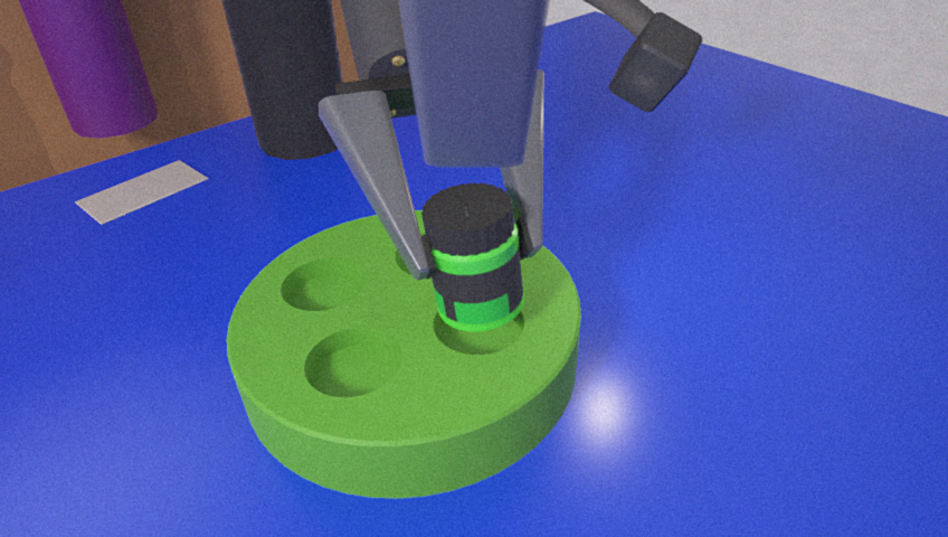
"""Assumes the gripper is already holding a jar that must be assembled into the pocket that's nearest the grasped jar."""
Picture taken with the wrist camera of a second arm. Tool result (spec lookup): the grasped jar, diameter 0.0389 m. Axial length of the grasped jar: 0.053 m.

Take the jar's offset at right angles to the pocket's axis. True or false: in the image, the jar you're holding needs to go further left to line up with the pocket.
True
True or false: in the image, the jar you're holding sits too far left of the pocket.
False
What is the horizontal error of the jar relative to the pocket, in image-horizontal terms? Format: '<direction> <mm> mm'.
right 1 mm
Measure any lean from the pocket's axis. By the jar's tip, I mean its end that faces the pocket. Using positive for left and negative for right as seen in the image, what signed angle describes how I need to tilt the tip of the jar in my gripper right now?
5°
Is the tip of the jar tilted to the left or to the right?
The tip is tilted to the right.
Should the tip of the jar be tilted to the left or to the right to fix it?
The tip should be tilted to the left.
